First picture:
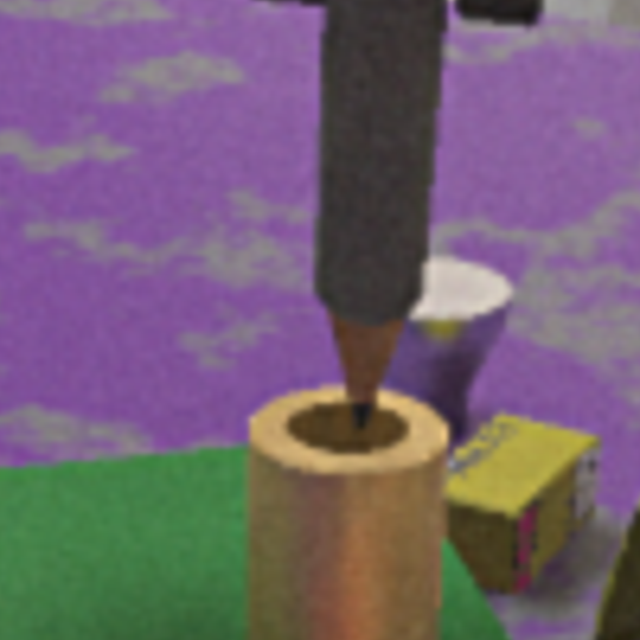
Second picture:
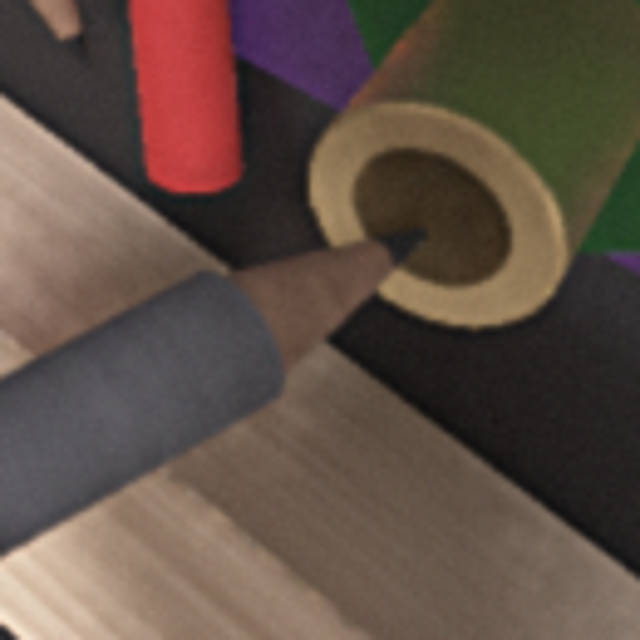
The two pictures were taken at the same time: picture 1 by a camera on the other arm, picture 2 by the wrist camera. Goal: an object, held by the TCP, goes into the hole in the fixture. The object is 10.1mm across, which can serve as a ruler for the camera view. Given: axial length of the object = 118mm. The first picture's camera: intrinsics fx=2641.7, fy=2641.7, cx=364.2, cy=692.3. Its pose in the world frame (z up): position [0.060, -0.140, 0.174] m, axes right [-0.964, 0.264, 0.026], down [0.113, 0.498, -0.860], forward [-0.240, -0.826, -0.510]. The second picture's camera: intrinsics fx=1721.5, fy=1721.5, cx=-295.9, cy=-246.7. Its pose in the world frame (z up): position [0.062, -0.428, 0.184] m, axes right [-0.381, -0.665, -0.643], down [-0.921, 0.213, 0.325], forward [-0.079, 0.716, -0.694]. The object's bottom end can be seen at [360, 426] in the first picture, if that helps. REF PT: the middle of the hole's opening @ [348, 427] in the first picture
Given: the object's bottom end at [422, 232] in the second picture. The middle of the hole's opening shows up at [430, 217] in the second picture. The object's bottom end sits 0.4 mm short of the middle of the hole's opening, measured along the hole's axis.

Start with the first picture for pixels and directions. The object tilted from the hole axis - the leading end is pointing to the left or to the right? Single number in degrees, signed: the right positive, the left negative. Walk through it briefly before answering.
Leading end at [360, 426]
30 mm back along its center line: [374, 194]
If it were straight, that would be at [369, 122]
The difference has a component of 6.7 px to the right
At about 11.32 px/mm, that's 6.7 / 11.32 = 0.6 mm
Its back end leans asin(0.6 / 30) = 1° that way, so its leading end points to the left
Answer: -1
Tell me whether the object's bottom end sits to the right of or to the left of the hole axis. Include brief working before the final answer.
Leading end at [360, 426], hole at [348, 427]
Gap along the axis ≈ 0.4 mm
Pushed straight in, it lands at [360, 429]
Its miss has a component of 12.4 px to the right
Scale that way ≈ 10.42 px/mm
Offset = 12.4 / 10.42 = 1.2 mm
Answer: right
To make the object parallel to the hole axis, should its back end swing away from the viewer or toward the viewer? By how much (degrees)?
away, 23°
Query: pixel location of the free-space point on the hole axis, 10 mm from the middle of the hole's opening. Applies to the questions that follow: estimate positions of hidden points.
[350, 330]
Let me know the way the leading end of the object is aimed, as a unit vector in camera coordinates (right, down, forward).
[-0.04, 0.59, 0.81]
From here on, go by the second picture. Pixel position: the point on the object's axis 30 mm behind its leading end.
[116, 401]
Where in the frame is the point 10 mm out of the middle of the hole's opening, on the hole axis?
[382, 287]
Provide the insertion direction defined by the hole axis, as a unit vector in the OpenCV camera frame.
[0.64, -0.32, 0.69]
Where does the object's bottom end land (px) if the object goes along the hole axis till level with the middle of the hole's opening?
[424, 229]
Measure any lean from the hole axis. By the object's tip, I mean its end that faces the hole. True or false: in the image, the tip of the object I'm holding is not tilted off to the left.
True
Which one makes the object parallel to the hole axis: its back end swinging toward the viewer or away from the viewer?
toward
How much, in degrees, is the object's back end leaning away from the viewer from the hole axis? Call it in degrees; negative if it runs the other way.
13
